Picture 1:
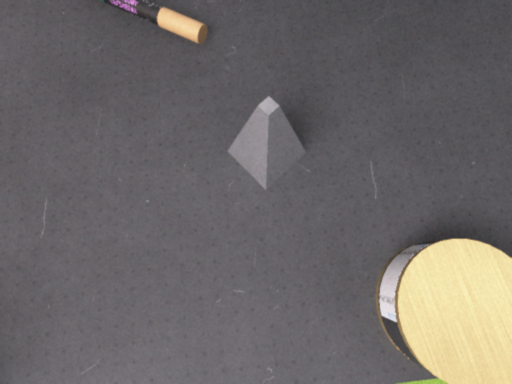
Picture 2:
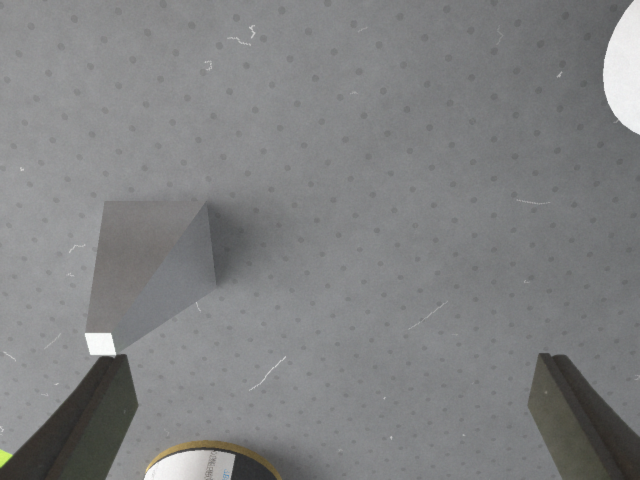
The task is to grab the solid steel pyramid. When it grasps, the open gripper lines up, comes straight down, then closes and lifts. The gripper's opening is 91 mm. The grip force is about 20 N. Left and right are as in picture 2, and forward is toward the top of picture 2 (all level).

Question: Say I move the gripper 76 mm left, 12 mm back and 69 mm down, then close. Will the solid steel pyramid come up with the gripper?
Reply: Yes

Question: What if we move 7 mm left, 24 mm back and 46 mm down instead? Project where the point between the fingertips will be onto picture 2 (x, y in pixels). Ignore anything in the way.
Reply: [308, 339]

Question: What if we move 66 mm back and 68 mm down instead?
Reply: [328, 389]

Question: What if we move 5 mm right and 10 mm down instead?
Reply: [353, 350]
